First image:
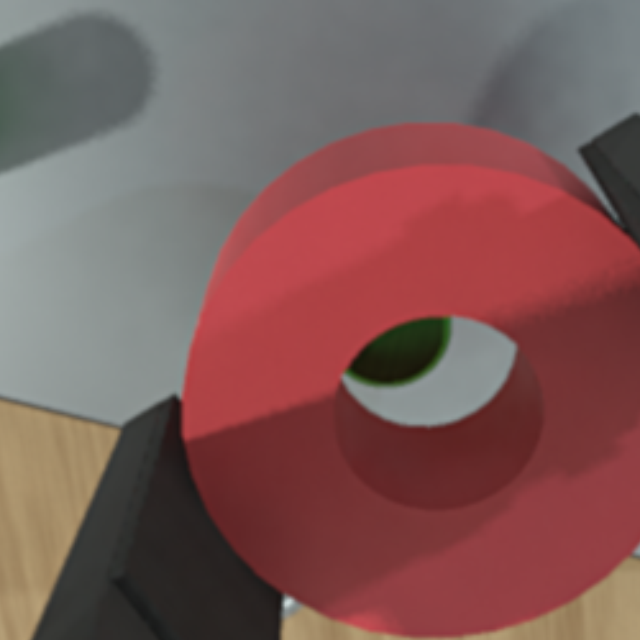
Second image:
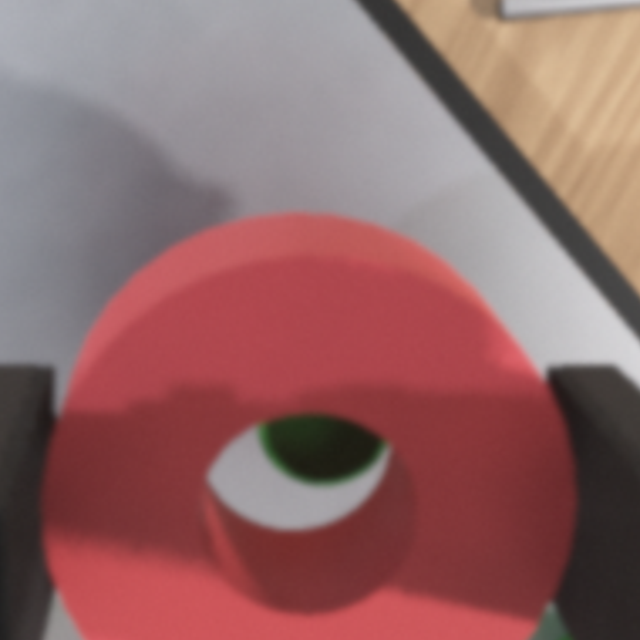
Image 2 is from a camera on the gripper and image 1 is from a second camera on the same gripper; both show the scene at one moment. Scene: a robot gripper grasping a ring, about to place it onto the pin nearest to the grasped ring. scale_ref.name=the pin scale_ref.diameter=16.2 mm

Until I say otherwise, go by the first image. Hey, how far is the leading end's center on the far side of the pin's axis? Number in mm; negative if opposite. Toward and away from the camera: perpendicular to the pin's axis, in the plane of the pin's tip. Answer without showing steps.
-0.8
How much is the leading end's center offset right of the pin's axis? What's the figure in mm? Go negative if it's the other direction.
4.3
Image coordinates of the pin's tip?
(387, 330)
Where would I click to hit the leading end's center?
(424, 341)
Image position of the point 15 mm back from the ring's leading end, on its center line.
(433, 390)
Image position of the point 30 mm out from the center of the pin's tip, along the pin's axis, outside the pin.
(398, 430)
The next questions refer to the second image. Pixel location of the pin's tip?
(325, 426)
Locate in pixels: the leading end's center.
(294, 441)
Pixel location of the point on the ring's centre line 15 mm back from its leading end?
(303, 490)
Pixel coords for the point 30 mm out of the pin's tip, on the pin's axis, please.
(351, 527)
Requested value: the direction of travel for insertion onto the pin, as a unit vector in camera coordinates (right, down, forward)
[0.00, -0.30, 0.95]
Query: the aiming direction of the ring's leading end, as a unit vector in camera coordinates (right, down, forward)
[0.00, -0.30, 0.95]
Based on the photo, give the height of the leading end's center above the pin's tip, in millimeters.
7.8
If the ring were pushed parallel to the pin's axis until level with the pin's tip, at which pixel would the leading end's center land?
(290, 418)
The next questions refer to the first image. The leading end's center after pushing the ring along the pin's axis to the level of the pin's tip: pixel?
(420, 319)
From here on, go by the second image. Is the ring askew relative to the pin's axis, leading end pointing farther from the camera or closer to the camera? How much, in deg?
0 degrees
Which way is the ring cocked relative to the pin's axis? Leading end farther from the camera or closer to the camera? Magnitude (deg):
0 degrees
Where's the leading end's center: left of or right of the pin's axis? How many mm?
3.9 mm left
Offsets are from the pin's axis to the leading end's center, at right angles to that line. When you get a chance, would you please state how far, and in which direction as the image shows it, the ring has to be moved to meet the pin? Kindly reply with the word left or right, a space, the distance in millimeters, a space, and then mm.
right 3.9 mm
